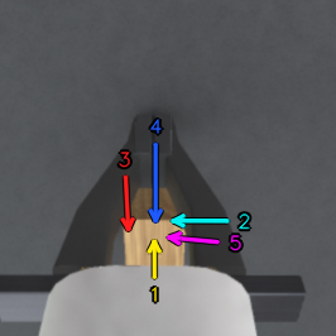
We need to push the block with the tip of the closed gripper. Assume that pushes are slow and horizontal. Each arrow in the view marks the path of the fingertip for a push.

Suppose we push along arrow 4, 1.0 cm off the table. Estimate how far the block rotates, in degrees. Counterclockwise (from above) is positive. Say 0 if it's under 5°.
0
